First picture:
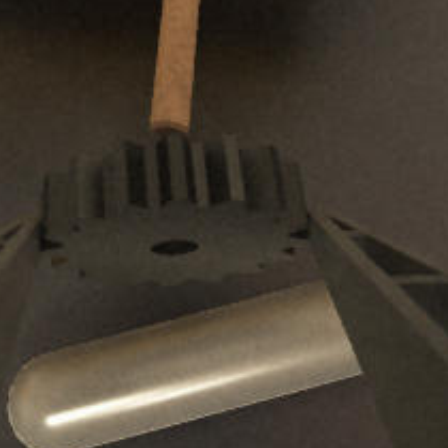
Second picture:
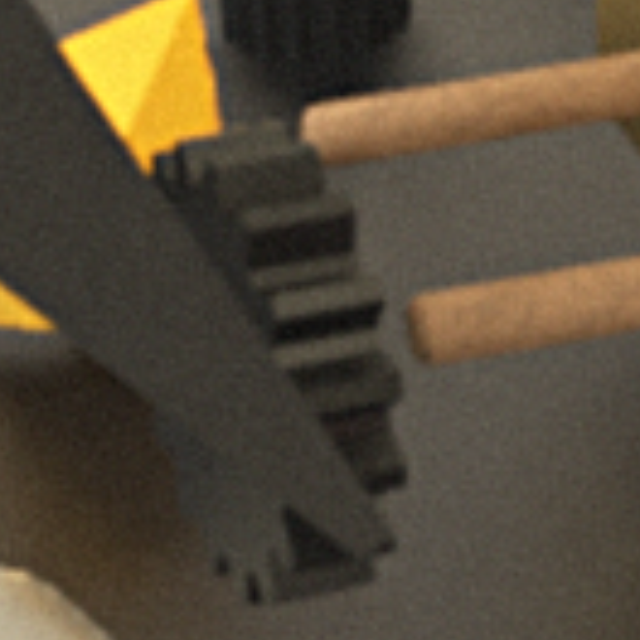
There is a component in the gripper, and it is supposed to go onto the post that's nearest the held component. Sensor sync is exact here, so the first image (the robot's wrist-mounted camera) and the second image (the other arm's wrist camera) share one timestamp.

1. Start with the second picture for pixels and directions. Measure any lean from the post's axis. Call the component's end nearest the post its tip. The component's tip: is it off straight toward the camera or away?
Away, by 11°.
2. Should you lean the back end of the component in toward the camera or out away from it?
away
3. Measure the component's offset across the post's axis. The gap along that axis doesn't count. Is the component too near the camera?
Yes
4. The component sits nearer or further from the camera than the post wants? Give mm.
Nearer, 0.9 mm.
